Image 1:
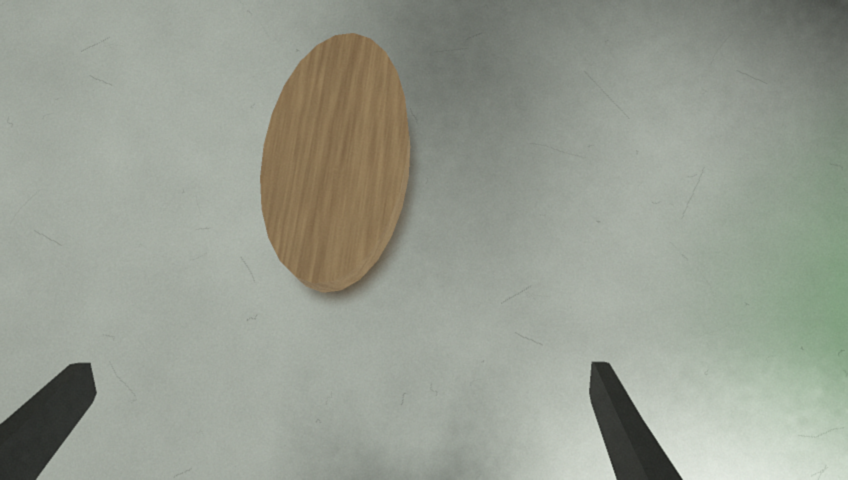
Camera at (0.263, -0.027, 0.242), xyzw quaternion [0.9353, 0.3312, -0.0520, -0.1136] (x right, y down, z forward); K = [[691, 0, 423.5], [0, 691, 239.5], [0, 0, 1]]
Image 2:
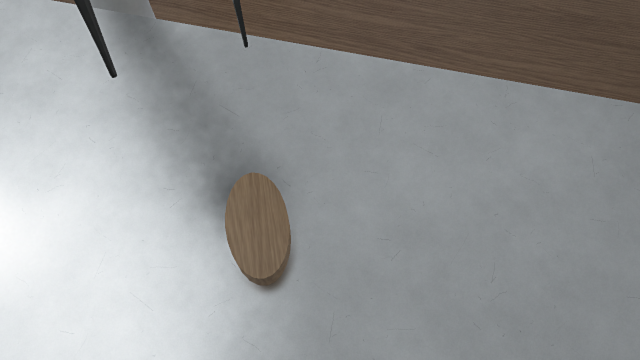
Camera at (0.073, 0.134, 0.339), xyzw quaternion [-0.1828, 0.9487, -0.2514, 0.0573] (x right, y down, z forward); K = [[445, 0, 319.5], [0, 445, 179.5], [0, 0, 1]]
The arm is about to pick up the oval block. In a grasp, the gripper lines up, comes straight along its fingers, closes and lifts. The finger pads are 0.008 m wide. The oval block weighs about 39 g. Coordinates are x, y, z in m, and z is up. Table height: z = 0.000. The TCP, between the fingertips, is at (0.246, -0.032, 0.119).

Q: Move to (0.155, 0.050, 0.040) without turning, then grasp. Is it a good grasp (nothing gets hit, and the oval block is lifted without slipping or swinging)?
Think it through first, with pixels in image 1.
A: Open fingertips: (197, 18) and (460, 15)
Their height above the table: 0.040 m
Way in: clear.
Between the pads: nothing. They close 0.035 m to the side of it.
Answer: No.
